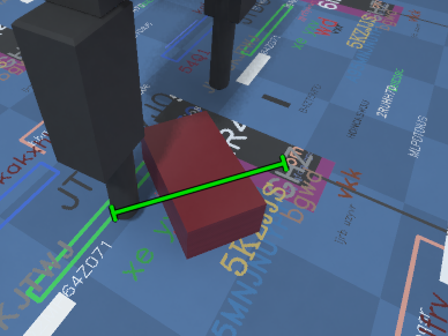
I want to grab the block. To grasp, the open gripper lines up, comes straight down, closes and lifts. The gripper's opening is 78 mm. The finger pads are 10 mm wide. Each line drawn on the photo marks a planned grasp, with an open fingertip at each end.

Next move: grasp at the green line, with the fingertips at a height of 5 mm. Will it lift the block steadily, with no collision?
Yes.
